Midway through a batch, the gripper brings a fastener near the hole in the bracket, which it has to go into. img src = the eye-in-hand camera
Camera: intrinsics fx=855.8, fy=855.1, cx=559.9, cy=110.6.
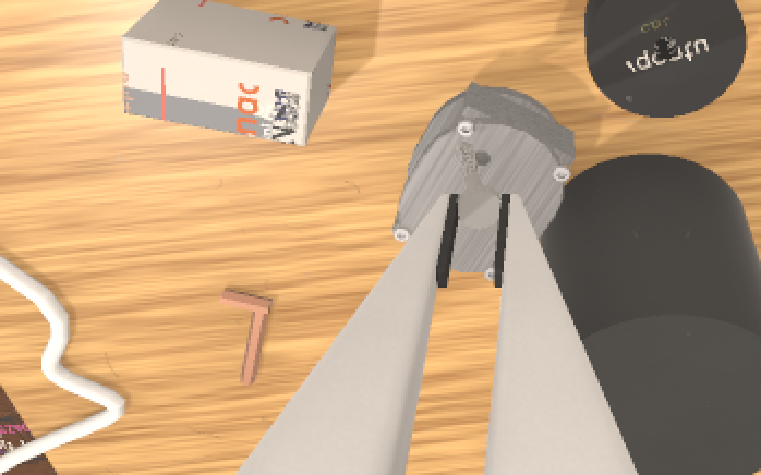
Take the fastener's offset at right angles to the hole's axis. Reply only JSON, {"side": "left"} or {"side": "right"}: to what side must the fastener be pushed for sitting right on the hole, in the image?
{"side": "right"}
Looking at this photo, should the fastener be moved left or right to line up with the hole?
It should be moved right.
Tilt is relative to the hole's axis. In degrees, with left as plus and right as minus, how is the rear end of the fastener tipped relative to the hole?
-13.1°
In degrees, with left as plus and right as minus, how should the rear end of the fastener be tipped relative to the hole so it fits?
+13.1°
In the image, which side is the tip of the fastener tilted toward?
Left
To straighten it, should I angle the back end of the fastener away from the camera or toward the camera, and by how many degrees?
Away from the camera, 3.1 degrees
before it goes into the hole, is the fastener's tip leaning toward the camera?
no
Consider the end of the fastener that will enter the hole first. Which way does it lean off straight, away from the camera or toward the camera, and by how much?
Away from the camera, 3.1°
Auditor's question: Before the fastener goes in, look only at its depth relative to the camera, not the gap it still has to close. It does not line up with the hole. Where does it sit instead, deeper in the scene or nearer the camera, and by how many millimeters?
Nearer the camera, 6.2 mm
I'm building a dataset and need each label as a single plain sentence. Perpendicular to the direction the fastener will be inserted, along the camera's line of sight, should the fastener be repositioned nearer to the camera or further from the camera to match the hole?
It should be repositioned further from the camera.
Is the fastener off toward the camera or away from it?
toward
